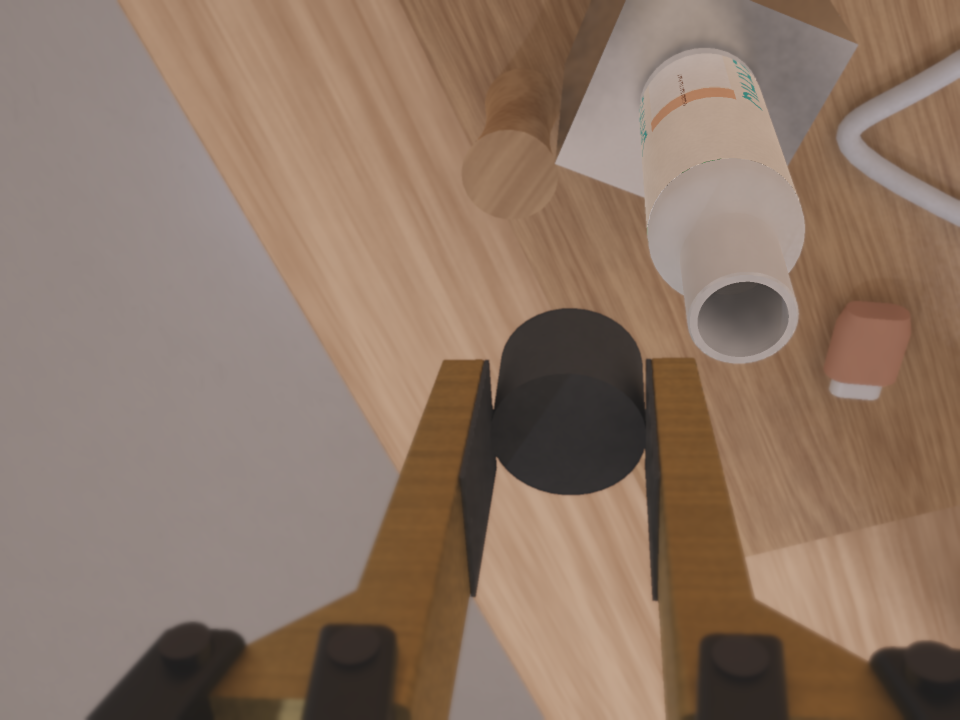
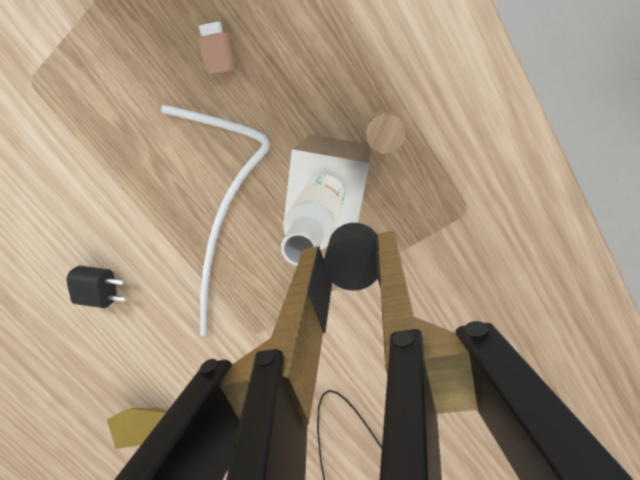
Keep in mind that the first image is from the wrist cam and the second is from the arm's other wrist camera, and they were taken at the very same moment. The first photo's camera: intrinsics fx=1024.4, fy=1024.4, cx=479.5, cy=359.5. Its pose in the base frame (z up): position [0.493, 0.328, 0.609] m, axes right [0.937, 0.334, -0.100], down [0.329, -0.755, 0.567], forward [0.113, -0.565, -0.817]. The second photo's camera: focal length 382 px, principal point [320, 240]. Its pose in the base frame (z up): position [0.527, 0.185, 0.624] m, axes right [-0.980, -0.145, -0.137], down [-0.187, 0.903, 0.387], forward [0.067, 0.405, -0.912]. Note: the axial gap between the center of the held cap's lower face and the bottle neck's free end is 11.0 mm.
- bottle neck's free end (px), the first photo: [742, 320]
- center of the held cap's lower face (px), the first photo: [571, 367]
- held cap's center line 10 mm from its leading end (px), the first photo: [569, 408]
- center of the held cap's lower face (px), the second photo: [354, 246]
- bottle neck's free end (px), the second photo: [299, 249]
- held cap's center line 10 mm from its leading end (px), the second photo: [353, 257]
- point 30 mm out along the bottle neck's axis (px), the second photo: [284, 283]
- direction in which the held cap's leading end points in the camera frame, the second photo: [0.14, -0.39, 0.91]
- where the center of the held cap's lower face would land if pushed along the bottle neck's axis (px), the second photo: [355, 236]
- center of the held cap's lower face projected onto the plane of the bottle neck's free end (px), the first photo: [573, 326]
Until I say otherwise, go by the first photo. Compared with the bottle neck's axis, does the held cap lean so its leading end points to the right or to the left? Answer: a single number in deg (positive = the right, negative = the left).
0
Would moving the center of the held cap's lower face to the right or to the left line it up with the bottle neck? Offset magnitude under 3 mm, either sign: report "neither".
right
